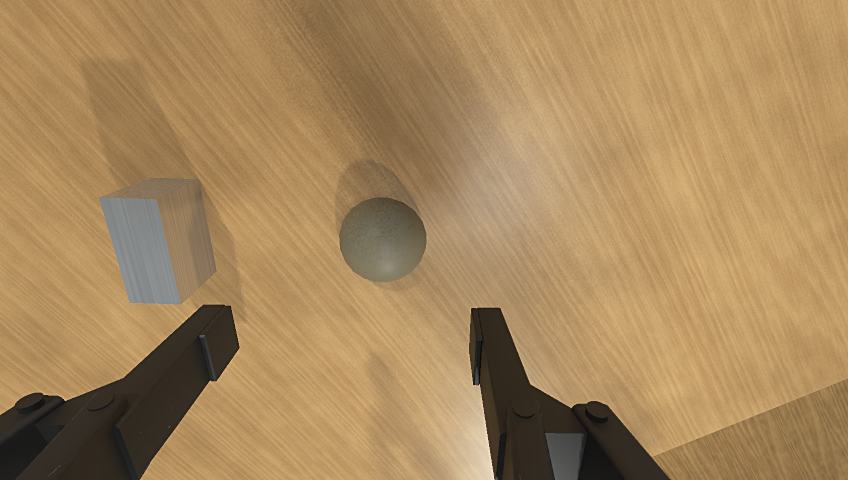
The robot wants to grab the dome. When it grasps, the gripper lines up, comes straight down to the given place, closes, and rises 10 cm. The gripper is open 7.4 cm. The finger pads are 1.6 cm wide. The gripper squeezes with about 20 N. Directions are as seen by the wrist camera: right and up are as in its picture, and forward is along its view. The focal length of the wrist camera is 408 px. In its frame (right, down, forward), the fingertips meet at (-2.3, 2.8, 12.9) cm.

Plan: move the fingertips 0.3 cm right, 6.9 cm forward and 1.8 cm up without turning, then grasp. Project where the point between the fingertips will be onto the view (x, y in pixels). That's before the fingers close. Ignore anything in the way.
(383, 259)

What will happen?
It slips out of the fingers as they lift.

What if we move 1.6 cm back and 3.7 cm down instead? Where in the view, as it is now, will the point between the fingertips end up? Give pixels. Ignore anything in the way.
(342, 475)

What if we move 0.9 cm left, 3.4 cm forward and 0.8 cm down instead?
(344, 328)

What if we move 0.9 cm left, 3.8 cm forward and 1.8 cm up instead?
(345, 263)
